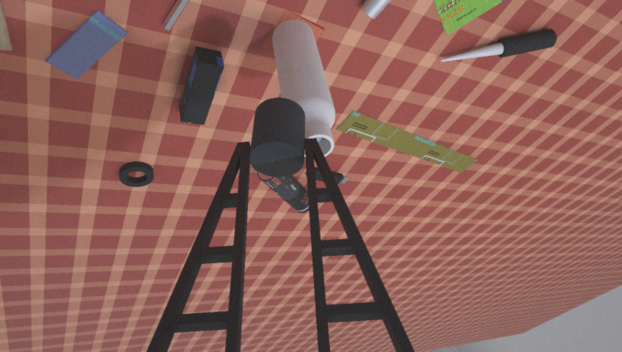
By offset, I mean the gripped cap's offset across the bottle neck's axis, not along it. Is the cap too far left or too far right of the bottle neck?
left
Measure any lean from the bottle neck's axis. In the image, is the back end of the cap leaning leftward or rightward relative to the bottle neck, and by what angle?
Leftward, 9°
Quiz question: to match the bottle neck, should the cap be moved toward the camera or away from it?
Away from it
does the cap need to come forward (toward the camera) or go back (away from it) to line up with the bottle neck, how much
back, 26 mm
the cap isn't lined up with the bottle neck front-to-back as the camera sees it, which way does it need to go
back, away from the camera
